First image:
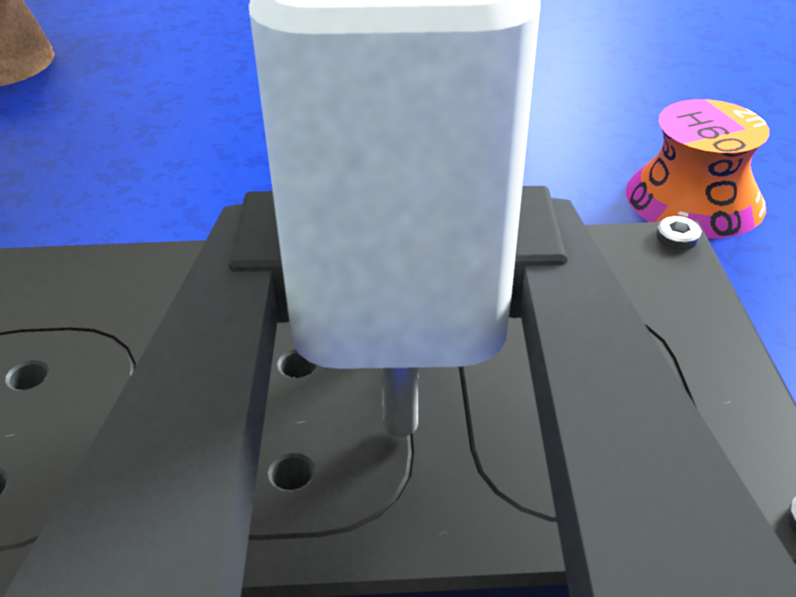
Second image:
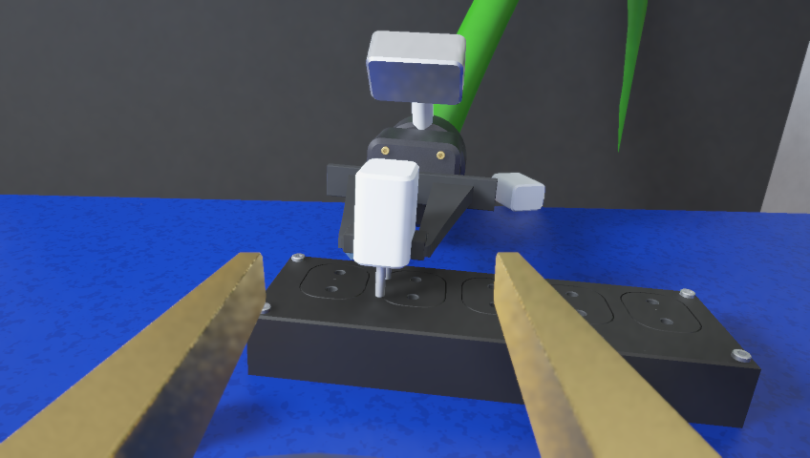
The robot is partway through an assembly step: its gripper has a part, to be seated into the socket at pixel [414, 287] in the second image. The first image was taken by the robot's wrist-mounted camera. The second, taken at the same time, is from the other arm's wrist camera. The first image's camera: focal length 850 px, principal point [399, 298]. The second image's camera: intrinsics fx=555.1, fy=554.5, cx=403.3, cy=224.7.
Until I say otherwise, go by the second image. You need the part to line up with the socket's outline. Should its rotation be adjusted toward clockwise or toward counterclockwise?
It should be adjusted toward counterclockwise.
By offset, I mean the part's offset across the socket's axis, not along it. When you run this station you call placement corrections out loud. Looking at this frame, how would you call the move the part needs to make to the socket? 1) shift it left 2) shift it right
2
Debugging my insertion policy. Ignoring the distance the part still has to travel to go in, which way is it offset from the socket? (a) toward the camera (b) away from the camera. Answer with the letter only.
a
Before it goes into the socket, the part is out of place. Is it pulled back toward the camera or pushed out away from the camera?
Pulled back
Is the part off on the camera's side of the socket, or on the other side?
the camera's side
